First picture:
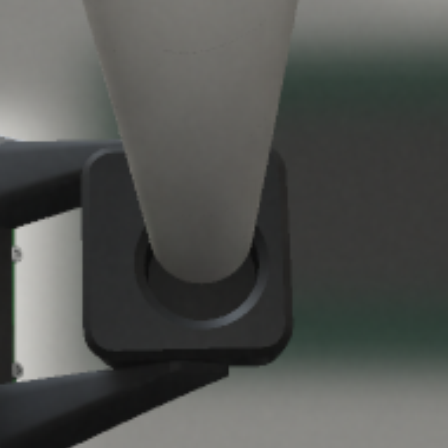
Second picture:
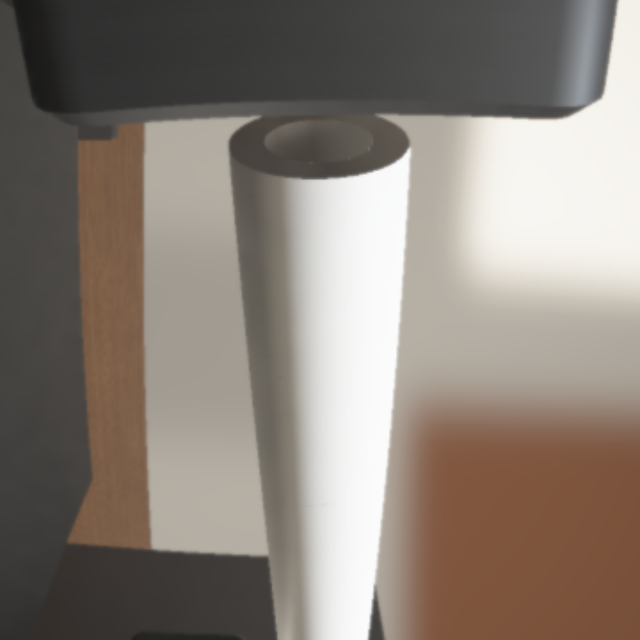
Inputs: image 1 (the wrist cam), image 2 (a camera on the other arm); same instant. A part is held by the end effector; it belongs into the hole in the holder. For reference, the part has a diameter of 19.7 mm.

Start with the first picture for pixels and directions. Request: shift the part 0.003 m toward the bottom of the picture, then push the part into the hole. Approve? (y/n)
Yes. It's already straight, so go ahead.
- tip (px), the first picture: (201, 233)
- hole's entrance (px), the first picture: (201, 262)
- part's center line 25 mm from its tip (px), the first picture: (199, 198)
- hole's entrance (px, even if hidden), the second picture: (284, 35)
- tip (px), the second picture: (318, 139)
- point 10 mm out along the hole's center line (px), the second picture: (288, 123)
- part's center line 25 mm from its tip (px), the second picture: (321, 320)
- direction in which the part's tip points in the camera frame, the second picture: [-0.04, -0.74, -0.67]
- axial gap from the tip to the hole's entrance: 0.012 m
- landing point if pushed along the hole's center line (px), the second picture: (316, 34)
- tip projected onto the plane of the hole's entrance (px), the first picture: (201, 246)
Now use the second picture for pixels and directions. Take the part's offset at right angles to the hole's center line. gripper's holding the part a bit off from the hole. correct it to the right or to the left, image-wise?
to the left
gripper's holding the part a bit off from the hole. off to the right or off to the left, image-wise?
to the right
